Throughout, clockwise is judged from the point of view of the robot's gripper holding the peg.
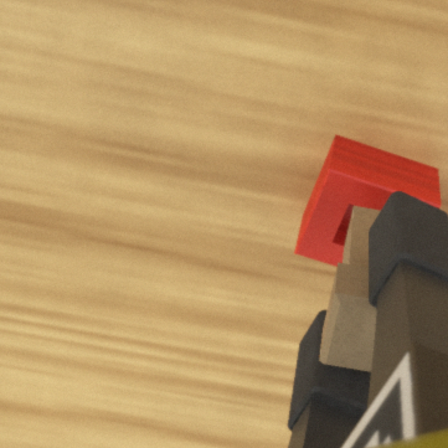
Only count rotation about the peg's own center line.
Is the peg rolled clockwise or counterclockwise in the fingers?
Counterclockwise
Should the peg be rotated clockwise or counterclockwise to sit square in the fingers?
Clockwise
